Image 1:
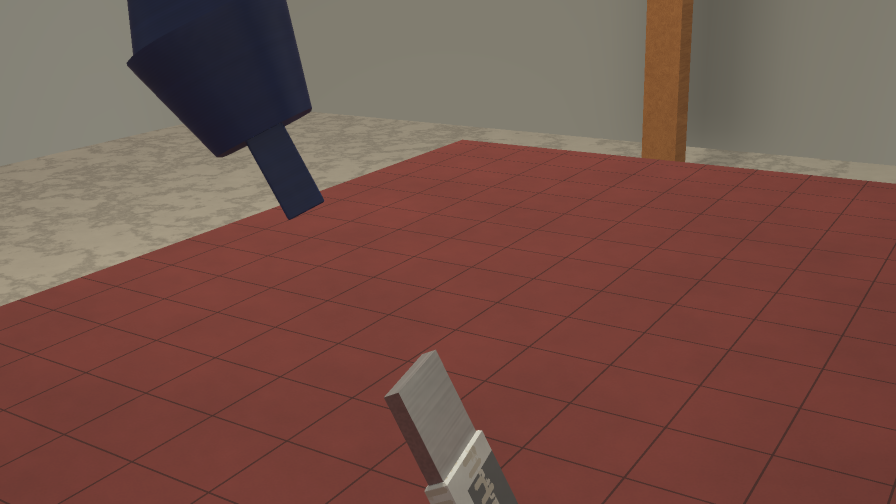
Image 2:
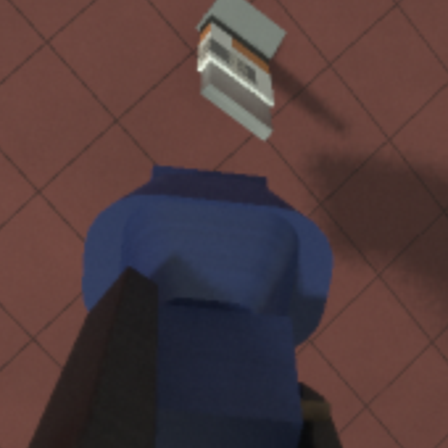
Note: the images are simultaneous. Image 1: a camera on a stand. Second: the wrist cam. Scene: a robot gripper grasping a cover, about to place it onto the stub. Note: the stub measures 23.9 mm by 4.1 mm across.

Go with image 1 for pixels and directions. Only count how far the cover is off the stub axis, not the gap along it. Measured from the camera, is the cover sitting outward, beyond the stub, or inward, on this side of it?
Outward

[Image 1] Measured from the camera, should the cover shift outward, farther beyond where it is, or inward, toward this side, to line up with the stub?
Inward

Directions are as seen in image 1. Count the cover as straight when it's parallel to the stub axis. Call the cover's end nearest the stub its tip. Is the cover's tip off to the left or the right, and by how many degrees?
The right, 2°

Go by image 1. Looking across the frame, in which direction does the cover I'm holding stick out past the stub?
To the left.

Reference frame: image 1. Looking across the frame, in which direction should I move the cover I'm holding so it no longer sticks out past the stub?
To the right.

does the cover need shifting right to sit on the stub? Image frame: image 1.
yes
